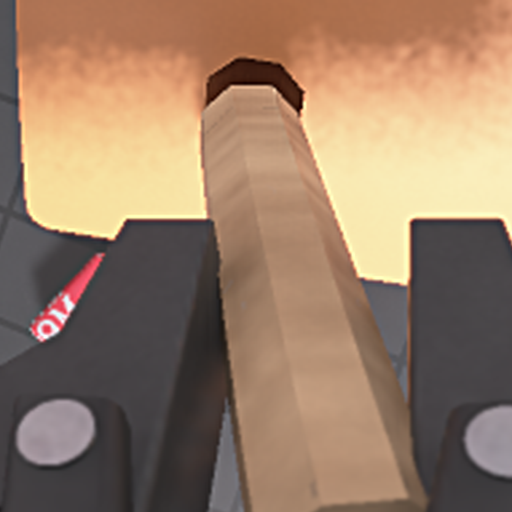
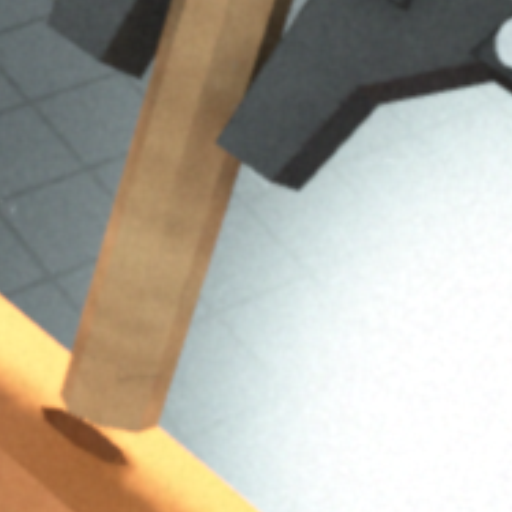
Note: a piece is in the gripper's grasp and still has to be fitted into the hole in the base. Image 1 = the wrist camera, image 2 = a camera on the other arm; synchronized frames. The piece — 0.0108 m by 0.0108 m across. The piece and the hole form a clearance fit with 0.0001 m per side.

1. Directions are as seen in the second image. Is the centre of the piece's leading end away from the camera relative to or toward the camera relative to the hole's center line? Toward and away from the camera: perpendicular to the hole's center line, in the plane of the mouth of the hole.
Away
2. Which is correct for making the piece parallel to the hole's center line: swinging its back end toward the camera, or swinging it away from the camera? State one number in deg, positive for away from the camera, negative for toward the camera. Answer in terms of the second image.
6
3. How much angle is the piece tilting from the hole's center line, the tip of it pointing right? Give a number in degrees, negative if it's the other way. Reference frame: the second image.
16
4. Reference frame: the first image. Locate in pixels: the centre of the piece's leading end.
[248, 131]
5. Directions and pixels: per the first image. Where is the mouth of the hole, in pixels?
[253, 101]
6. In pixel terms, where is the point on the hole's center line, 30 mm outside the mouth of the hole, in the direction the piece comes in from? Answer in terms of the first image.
[209, 284]
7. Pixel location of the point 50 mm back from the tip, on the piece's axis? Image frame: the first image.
[322, 440]
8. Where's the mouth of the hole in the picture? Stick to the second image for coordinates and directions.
[84, 435]
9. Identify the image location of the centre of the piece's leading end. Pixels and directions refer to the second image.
[108, 411]
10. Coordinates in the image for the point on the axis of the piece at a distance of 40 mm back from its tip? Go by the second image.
[217, 51]
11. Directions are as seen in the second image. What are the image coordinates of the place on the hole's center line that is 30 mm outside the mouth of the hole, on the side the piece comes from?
[235, 205]
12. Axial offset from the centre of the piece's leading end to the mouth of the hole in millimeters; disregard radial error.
3.4 mm
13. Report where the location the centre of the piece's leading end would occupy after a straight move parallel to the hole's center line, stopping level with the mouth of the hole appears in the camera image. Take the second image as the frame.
[91, 435]
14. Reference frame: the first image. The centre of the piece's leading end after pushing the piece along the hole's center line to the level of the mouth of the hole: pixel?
[252, 114]
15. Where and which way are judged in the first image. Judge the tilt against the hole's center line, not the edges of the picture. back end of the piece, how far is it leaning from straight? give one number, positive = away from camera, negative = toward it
-14°
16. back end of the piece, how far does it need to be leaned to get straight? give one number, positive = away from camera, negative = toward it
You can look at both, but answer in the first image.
+14°
